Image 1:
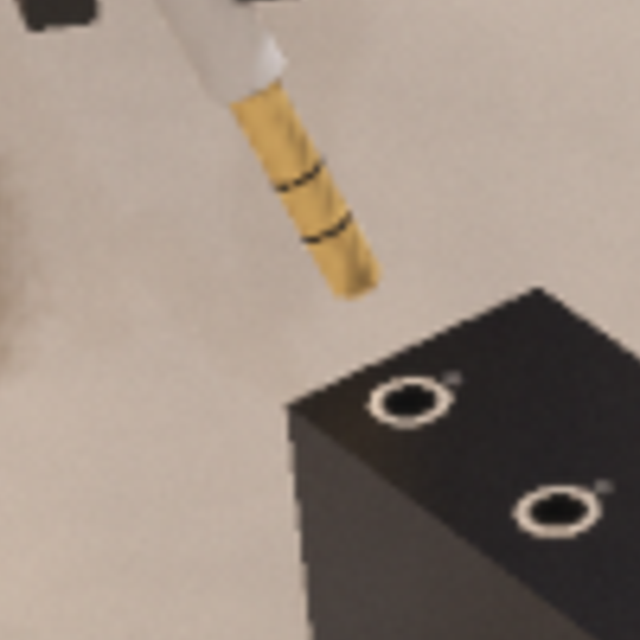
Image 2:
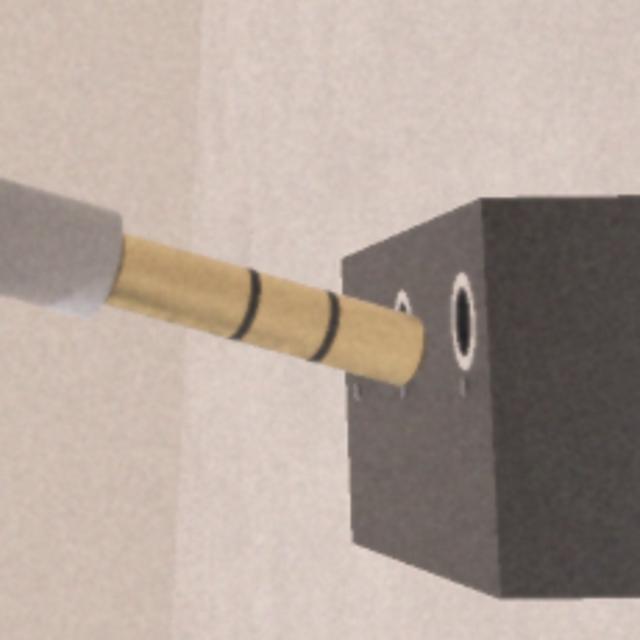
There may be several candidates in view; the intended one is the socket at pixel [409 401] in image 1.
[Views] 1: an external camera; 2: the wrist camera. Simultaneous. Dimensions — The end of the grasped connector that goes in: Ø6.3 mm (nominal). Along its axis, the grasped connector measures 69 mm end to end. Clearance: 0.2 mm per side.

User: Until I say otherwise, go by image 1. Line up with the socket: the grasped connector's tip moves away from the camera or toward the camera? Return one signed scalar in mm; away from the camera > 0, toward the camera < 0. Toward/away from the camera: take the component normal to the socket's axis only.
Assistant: -13.0

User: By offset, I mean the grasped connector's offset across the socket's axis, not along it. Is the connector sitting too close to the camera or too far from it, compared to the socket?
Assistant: Too far

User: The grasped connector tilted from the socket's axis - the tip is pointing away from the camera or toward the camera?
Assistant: Toward

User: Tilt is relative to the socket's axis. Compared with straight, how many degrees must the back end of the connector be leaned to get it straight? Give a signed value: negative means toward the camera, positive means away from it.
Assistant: -5°

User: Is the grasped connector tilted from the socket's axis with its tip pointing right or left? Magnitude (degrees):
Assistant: Right, 21 degrees

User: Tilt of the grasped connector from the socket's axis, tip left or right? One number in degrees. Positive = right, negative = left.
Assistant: 21

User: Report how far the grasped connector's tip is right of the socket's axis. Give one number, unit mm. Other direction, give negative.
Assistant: -4.4

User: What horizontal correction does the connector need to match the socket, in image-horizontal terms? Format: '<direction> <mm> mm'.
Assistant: right 4.4 mm

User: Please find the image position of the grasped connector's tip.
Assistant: [360, 287]

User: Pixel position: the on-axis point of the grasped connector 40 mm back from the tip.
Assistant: [206, 7]

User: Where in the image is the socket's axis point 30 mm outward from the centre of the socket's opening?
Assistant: [389, 181]

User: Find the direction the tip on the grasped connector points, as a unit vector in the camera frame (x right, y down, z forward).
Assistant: [0.39, 0.79, 0.48]

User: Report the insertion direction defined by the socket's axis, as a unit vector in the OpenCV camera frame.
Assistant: [0.03, 0.83, 0.56]

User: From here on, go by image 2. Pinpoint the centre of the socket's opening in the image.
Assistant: [463, 321]

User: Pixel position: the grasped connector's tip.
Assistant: [414, 353]

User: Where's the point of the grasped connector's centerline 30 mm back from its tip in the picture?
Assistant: [100, 264]

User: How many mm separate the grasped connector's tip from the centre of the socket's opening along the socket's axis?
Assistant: 7.5 mm

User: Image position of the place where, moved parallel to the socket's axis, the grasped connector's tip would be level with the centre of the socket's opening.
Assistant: [500, 351]

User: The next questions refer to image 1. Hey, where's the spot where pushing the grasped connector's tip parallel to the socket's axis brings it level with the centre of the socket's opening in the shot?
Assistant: [366, 341]

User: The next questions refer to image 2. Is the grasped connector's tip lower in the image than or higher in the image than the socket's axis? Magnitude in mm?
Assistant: Lower, 2.8 mm

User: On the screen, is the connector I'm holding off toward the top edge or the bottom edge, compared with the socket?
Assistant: bottom
